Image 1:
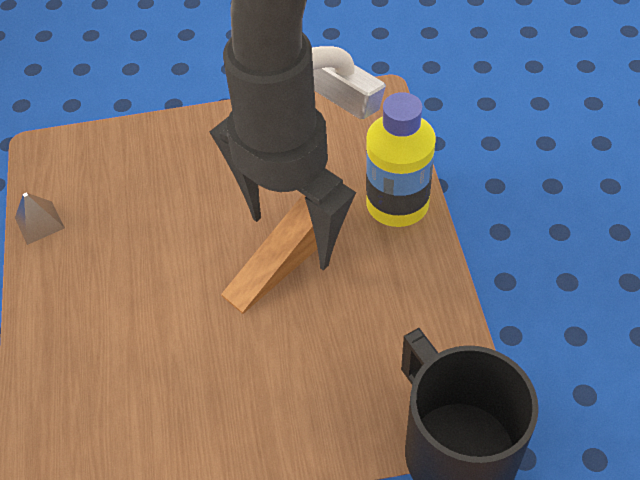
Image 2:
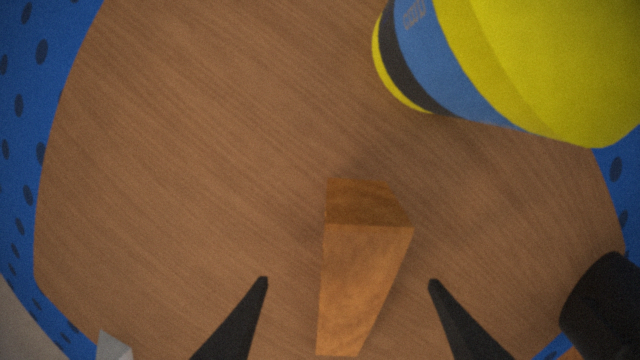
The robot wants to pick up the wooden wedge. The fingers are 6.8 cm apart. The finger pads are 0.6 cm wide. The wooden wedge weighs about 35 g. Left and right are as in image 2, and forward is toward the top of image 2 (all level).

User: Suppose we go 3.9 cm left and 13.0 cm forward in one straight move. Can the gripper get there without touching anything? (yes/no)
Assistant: no
